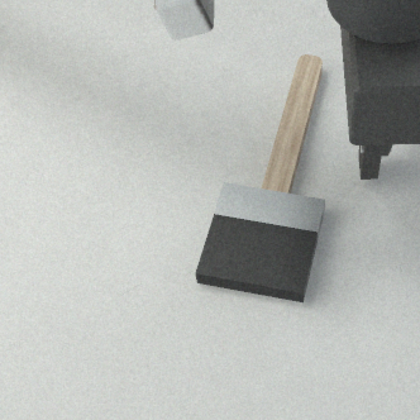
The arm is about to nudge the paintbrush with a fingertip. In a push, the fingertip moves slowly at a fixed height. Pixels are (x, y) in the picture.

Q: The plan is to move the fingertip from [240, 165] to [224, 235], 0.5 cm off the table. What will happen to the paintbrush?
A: It slides, and turns counterclockwise by about 20° (seen from above).
